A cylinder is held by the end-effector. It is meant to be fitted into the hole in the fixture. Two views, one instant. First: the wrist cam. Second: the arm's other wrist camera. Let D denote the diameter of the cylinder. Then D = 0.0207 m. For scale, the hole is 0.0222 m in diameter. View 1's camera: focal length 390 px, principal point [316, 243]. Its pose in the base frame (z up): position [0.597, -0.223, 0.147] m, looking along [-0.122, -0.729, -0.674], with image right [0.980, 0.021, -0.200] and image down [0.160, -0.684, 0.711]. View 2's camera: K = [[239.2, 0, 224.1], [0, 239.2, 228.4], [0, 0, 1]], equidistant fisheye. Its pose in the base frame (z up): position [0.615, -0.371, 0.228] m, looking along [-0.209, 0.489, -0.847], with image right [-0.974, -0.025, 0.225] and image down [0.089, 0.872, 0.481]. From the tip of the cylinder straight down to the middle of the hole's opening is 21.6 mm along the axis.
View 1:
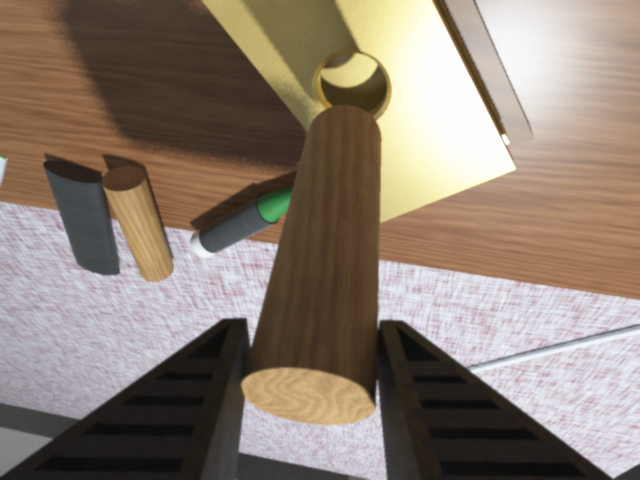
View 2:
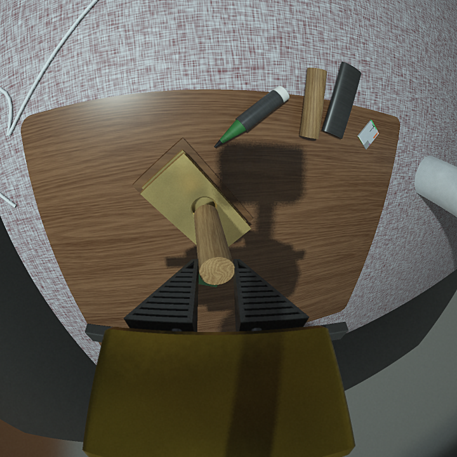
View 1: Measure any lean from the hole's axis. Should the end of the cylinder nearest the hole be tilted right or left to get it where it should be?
right
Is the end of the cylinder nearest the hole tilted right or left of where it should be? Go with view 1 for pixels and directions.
left
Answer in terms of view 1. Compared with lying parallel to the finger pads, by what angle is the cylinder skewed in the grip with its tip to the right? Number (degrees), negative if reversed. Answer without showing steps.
7
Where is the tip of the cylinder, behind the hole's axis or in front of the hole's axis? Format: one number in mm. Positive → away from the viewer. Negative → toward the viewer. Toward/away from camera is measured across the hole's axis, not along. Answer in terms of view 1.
3.3
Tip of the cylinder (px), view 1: [344, 139]
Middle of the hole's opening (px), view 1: [351, 91]
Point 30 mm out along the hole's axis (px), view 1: [334, 144]
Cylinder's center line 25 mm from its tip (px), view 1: [336, 197]
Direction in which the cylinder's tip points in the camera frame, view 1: [0.13, -0.72, 0.68]
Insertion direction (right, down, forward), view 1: [0.20, -0.71, 0.67]
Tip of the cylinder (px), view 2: [206, 215]
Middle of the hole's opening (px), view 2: [204, 209]
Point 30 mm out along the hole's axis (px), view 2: [209, 224]
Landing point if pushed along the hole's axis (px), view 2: [202, 205]
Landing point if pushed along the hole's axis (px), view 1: [354, 103]
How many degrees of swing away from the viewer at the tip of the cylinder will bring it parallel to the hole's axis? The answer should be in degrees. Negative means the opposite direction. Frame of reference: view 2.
-1
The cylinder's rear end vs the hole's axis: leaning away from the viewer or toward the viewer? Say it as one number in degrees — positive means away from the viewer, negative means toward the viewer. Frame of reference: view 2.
-1
